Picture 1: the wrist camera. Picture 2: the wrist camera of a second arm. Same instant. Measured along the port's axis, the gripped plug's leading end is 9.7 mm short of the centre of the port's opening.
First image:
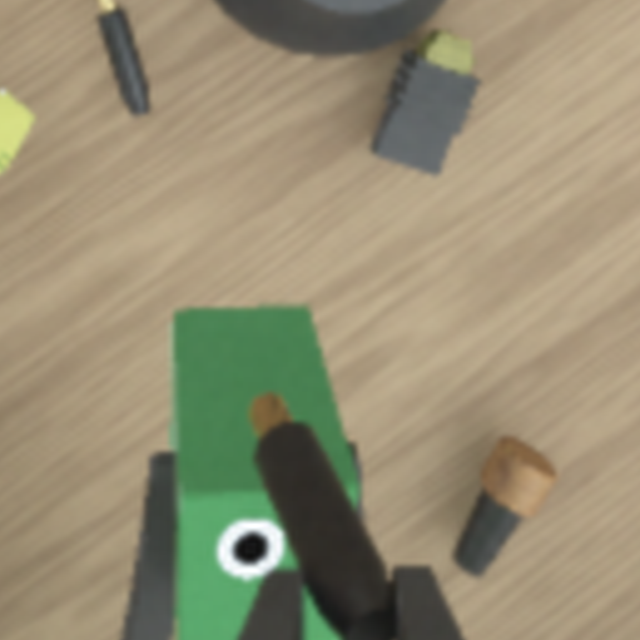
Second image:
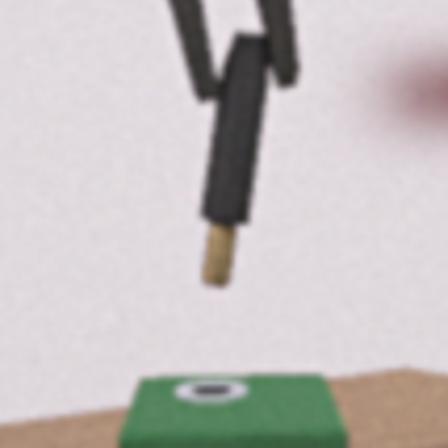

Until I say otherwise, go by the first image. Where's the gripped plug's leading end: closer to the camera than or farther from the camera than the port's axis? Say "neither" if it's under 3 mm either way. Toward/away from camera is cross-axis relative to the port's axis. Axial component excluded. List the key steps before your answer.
The first image: leading end at (265, 407), port at (250, 548)
The second image: leading end at (214, 286), port at (211, 390)
Let g be the gap along the axis, d the offset away from the first image's camera, and s the offset to the right in the first image
s ≈ 5.2 mm
In the first image it looks -17.4 mm out along the axis: 0.62 g + 0.78 d - 0.02 s = -17.4
In the second image it looks 16.8 mm out along the axis: 0.97 g - 0.24 d + 0.04 s = 16.8
Solving: g = 9.7 mm, d = -29.9 mm
=> Closer
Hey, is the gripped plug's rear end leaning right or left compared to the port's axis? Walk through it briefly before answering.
Leading end at (265, 407)
30 mm back along its center line: (330, 544)
If it were straight, that would be at (290, 553)
The difference has a component of 41.3 px right
At about 8.47 px/mm, that's 41.3 / 8.47 = 4.9 mm
Its rear end leans asin(4.9 / 30) = 9° that way, so its leading end points left
=> Right
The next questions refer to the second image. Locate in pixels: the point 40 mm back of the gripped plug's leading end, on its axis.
(247, 58)
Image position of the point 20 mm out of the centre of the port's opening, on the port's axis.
(209, 244)
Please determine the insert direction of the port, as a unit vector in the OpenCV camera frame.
[0.02, 0.99, -0.12]
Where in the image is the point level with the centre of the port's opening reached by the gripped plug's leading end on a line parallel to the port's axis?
(215, 343)
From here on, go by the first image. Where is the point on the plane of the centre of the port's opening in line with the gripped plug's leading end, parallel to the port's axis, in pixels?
(259, 371)
